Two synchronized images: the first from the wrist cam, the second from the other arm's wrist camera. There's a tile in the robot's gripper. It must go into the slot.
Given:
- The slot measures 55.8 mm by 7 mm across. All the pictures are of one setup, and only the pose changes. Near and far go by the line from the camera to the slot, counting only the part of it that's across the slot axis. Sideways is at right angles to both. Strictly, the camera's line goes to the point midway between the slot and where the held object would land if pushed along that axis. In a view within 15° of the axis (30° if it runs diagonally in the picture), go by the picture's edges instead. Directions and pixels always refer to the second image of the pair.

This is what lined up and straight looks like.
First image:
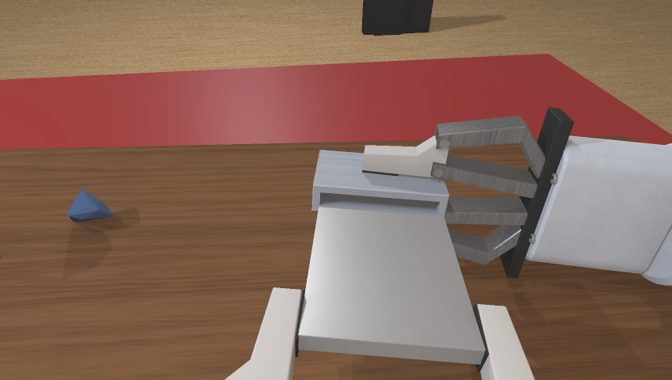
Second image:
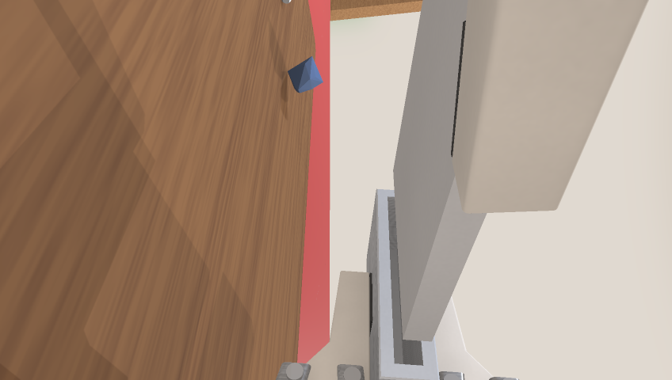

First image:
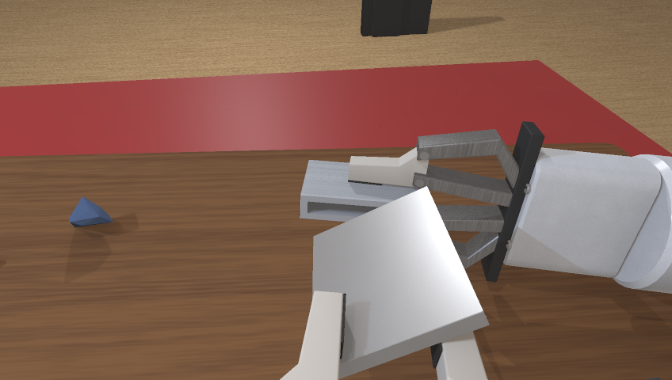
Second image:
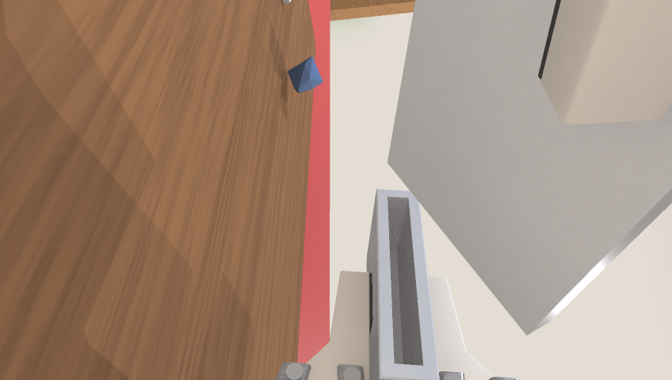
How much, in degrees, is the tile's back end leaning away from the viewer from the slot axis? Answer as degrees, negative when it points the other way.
-5
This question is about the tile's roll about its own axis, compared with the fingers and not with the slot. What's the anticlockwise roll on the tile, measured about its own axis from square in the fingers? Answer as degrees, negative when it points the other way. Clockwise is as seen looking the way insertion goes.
+31
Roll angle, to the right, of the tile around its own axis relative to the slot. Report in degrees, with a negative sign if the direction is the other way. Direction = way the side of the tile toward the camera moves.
+31
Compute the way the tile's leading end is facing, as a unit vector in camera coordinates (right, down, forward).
[-0.03, 0.64, 0.77]

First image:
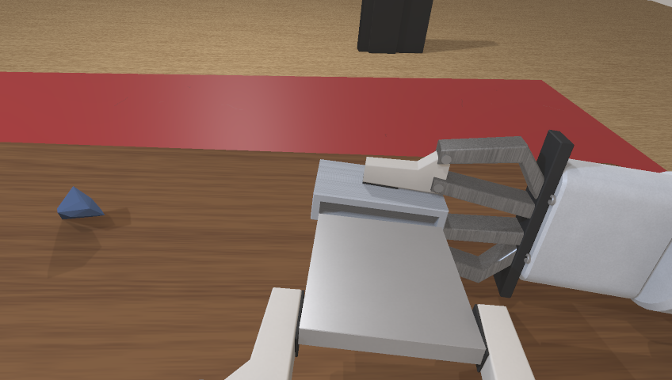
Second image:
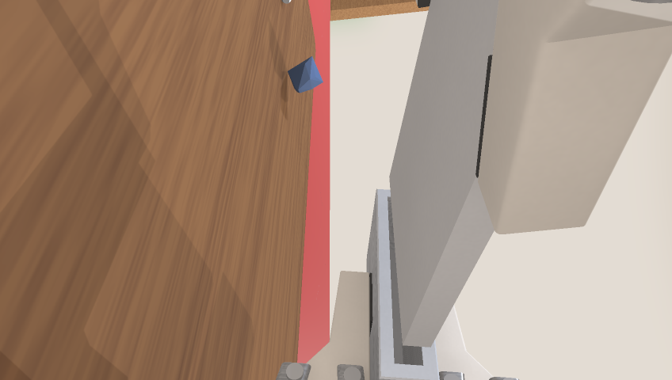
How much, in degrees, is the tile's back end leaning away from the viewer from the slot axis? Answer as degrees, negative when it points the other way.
+1
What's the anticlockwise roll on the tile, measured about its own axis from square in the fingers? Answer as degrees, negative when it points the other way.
-2
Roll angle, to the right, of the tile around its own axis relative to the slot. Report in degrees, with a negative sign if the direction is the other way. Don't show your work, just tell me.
+1
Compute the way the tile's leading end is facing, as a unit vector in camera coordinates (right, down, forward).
[-0.08, 0.70, 0.71]

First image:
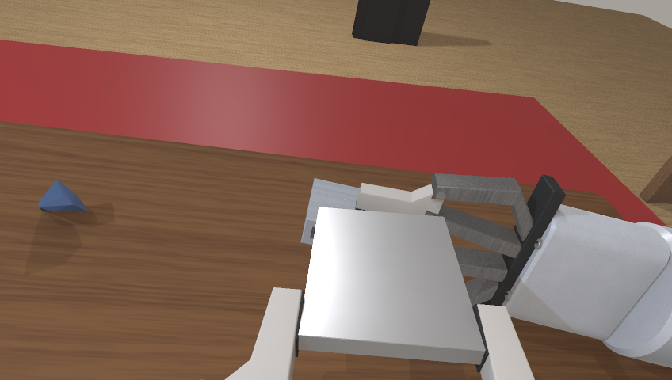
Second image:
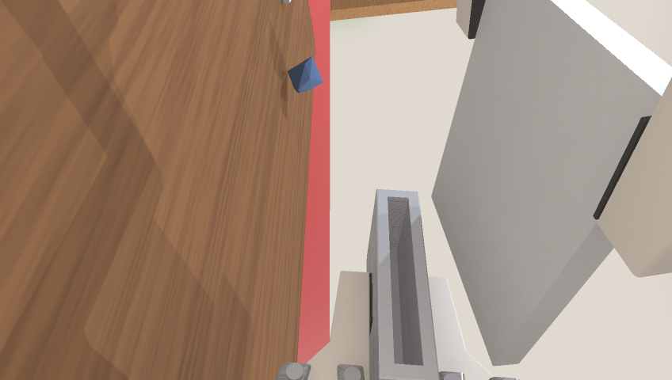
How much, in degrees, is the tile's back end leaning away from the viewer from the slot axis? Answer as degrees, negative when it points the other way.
0
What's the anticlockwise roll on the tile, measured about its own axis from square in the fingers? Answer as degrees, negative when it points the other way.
0
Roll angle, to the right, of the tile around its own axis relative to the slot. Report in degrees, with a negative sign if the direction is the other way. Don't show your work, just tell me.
+9
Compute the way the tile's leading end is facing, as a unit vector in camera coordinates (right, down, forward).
[-0.03, 0.70, 0.71]
